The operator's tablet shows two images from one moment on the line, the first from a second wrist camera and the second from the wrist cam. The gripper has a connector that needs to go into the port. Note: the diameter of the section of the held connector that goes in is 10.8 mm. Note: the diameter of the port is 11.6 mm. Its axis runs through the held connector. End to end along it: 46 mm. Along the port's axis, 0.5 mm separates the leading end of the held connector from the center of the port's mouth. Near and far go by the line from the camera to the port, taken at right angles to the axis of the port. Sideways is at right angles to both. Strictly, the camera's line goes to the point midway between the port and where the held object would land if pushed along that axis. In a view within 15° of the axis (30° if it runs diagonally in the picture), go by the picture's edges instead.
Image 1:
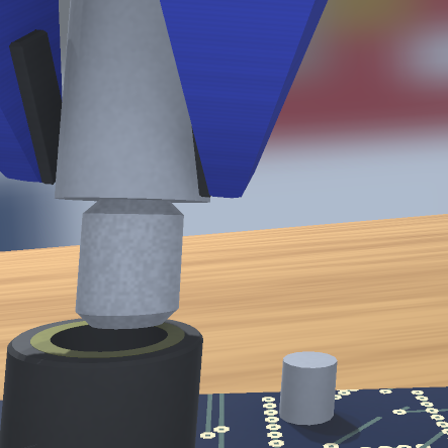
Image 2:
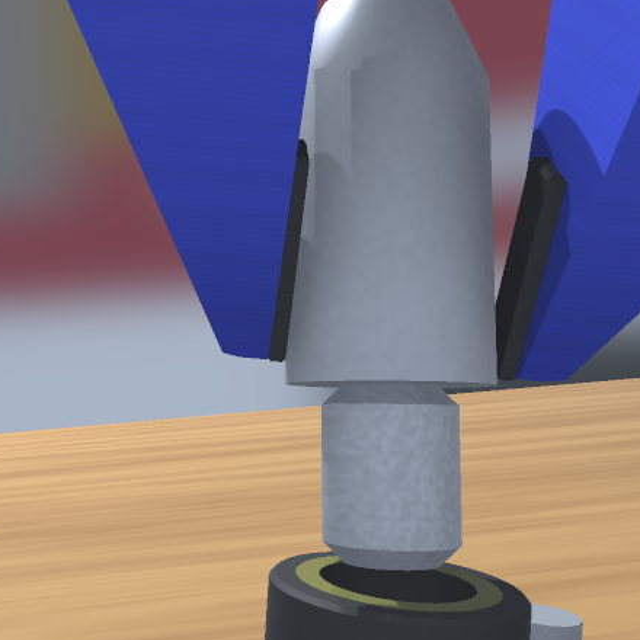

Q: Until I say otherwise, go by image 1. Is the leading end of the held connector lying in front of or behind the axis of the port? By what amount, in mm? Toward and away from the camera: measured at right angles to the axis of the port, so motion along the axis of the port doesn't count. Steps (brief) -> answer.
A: Image 1: tip at (127, 323), port at (110, 336)
Image 2: tip at (391, 562), port at (396, 581)
Let g be the gap along the axis, d the offset away from image 1's camera, and s the offset to the right in image 1
s ≈ 1.6 mm
In image 1 it looks 1.3 mm out along the axis: 0.97 g + 0.26 d = 1.3
In image 2 it looks -0.5 mm across the axis (right is positive): -0.59 d + 0.81 s = -0.5
Solving: g = 0.5 mm, d = 3.0 mm
Answer: behind, 3.0 mm

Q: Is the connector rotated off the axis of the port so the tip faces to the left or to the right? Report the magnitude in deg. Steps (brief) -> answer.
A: Tip at (127, 323)
30 mm back along its center line: (144, 66)
If it were straight, that would be at (148, 62)
The difference has a component of 3.5 px to the left
At about 9.23 px/mm, that's 3.5 / 9.23 = 0.4 mm
Its tail end leans asin(0.4 / 30) = 1° that way, so its tip points to the right
Answer: right, 1°

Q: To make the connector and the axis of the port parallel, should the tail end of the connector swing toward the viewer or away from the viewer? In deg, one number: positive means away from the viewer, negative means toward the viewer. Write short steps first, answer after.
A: If it were straight, the connector would be seen about 76° from end-on
It's seen about 82° from end-on
Its tail end leans 82 - 76 = 6° away from the viewer, so its tip points toward the viewer
Answer: -6
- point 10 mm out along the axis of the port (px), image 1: (118, 244)
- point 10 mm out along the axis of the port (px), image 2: (404, 447)
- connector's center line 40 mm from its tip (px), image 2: (385, 75)
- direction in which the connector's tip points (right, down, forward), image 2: [-0.01, 0.99, -0.12]
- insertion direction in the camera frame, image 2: [-0.07, 1.00, -0.03]
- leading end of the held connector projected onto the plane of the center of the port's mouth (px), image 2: (390, 569)
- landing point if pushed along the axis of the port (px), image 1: (127, 328)

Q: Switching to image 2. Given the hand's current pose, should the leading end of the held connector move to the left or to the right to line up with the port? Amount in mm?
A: right, 0.5 mm

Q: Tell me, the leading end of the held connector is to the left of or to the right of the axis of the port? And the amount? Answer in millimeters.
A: left, 0.5 mm
